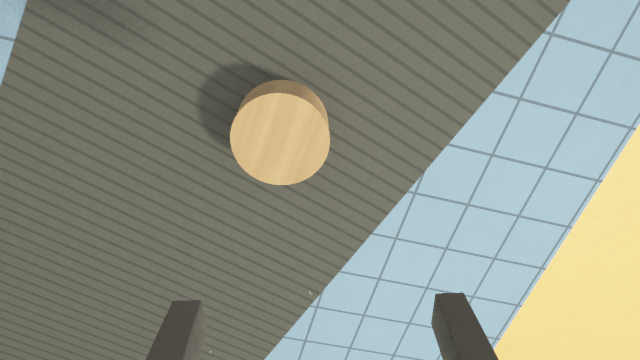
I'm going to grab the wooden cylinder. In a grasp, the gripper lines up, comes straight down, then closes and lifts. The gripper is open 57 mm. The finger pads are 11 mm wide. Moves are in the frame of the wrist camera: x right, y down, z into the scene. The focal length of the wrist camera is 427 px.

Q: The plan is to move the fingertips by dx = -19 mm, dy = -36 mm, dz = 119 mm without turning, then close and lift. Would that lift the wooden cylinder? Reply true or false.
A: false

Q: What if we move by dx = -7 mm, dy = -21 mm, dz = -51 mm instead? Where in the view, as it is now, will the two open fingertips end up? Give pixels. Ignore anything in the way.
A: (46, 277) and (484, 265)

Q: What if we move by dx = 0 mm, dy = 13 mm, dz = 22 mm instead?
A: (224, 334) and (413, 329)
